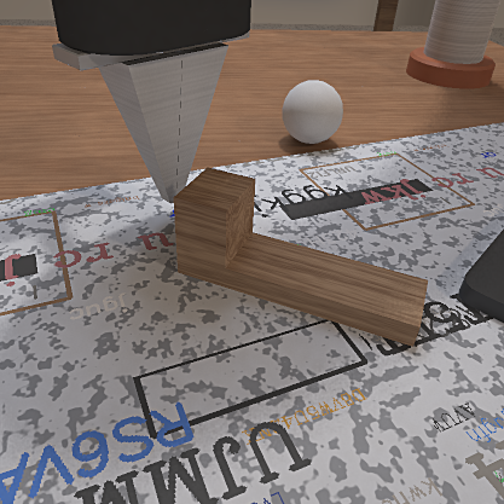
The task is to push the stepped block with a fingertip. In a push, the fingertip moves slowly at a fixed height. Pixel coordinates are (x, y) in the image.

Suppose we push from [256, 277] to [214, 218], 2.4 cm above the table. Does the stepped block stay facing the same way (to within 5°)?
No
